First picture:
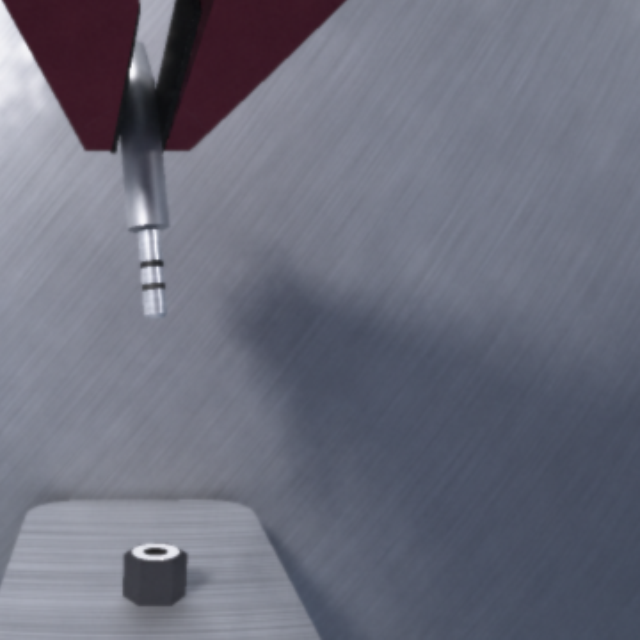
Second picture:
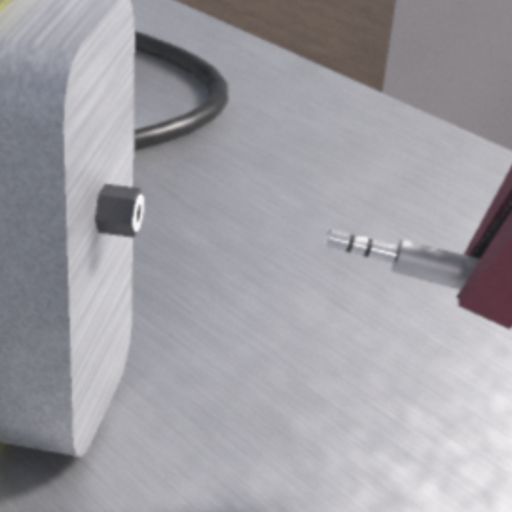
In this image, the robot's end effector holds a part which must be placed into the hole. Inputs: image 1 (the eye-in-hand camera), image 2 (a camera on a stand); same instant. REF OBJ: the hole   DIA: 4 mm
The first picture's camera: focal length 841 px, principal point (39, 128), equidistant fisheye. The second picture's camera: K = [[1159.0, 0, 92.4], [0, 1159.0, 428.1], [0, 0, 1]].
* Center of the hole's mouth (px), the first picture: (155, 551)
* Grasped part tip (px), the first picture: (156, 318)
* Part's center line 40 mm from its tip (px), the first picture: (134, 72)
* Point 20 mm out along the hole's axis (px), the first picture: (158, 431)
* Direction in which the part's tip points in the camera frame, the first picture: [0.05, 0.94, -0.32]
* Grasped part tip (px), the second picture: (326, 237)
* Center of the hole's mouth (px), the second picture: (138, 213)
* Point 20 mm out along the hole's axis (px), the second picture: (236, 226)
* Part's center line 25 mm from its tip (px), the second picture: (453, 270)
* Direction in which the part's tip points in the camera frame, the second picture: [-0.96, -0.26, 0.06]
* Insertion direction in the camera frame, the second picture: [-0.96, -0.17, 0.23]
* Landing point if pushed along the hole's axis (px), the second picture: (139, 212)
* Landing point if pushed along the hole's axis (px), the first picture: (152, 551)
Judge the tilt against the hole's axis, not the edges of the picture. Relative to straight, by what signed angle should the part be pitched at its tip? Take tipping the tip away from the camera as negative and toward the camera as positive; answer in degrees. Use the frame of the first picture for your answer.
-10°
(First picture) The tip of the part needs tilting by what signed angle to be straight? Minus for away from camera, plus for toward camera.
-10°
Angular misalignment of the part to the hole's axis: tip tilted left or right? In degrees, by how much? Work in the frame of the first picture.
Right, 4°
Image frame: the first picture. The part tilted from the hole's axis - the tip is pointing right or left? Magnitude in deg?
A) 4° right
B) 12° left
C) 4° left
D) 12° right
A
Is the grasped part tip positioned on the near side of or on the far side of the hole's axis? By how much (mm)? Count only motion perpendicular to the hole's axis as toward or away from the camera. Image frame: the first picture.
Far side, 0.1 mm
